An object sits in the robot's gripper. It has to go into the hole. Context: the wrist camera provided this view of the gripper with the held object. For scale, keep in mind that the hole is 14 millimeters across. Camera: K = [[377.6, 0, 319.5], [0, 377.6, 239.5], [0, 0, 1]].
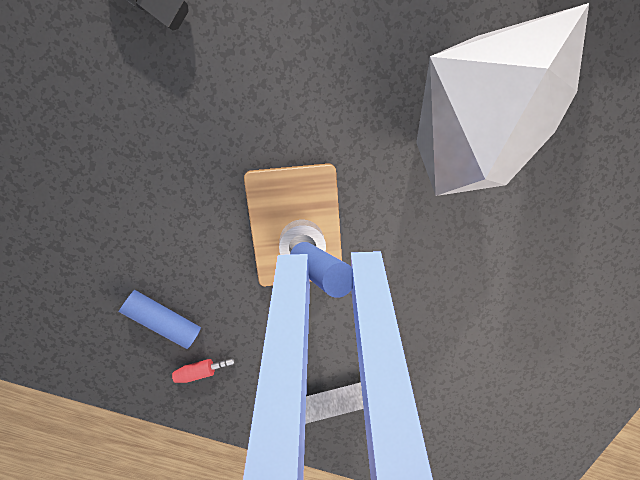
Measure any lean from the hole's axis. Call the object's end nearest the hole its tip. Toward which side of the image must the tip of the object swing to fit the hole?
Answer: Right

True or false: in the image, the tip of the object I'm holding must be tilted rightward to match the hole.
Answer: True

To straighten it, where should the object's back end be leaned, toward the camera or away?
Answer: It should be leaned away from the camera.

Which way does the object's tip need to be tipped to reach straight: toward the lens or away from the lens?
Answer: Toward the lens, by 5°.
